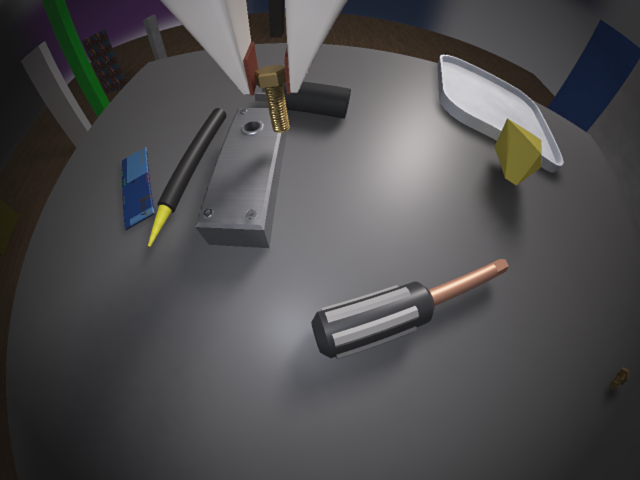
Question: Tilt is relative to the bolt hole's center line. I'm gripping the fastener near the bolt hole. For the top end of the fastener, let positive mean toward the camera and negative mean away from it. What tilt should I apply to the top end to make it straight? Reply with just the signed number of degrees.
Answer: 9
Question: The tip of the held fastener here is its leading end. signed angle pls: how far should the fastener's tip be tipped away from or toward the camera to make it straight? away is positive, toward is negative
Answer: +9°
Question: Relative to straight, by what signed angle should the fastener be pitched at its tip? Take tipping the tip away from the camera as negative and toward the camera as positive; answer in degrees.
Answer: -9°
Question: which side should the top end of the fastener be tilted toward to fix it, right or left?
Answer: right
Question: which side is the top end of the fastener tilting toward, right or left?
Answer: left
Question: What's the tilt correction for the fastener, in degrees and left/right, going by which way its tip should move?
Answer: 5° left
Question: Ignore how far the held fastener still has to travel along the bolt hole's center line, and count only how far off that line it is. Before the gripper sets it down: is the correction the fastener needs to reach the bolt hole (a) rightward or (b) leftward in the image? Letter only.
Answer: b
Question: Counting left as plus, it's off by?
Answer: -14.0 mm
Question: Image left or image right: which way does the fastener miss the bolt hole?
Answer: Image right
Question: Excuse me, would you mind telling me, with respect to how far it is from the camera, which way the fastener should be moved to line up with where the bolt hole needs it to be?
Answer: Farther from the camera
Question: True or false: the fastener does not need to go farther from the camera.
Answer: False
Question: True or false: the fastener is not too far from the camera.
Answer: True
